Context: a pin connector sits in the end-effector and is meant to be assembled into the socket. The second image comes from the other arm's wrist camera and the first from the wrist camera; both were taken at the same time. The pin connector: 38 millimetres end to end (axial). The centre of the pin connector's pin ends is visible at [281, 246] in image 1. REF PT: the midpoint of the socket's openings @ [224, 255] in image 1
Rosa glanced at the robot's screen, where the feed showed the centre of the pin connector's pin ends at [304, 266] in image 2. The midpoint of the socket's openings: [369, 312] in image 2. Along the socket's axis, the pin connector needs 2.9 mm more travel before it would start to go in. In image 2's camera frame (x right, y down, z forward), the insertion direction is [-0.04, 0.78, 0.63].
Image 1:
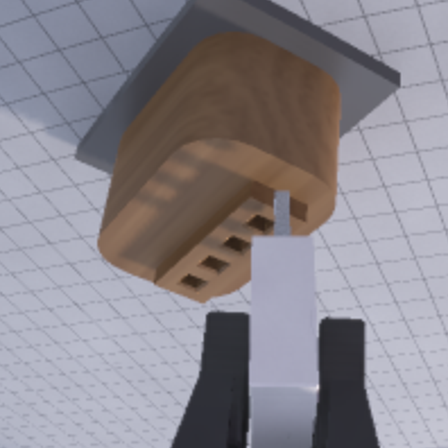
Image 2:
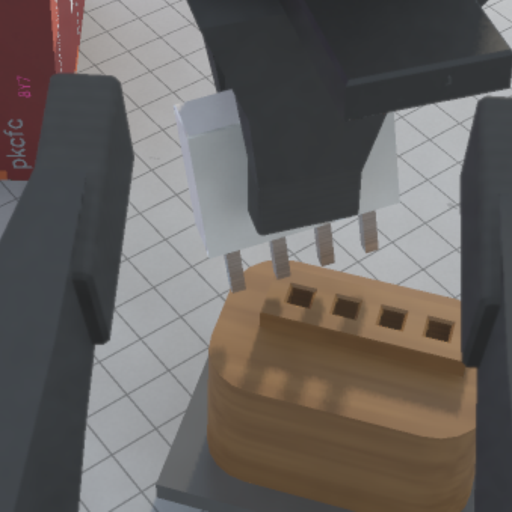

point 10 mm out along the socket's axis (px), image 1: [218, 303]
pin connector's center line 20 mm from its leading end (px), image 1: [281, 343]
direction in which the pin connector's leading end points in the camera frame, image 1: [0.00, -0.79, 0.62]
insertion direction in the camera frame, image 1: [0.08, -0.86, 0.51]
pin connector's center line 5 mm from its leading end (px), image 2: [301, 245]
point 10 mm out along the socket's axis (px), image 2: [374, 272]
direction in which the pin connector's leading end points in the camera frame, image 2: [0.10, 0.79, 0.60]
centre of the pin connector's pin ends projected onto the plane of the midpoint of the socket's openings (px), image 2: [303, 278]
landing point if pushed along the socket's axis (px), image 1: [282, 232]
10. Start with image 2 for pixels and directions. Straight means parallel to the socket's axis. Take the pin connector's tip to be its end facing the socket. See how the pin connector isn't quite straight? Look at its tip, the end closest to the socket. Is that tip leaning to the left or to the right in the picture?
Right
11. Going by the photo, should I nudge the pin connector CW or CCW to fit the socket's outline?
Nudge it 33° CW.
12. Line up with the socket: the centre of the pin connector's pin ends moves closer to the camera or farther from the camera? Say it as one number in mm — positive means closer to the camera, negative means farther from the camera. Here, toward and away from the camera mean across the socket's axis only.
6
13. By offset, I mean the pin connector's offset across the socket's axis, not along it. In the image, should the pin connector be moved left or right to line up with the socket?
Right
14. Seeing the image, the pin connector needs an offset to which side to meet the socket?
The right
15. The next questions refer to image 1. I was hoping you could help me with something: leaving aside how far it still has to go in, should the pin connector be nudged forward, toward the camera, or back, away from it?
back
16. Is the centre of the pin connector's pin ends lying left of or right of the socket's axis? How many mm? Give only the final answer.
10 mm right
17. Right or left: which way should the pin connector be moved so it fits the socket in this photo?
left
